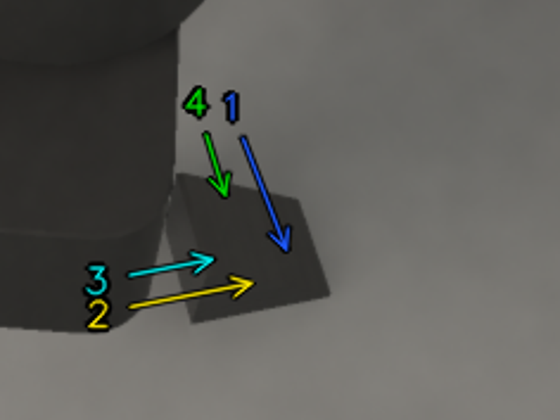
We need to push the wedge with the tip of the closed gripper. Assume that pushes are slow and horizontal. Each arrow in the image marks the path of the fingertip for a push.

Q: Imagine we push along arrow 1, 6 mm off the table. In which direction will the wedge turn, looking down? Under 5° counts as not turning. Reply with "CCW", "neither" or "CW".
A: CW
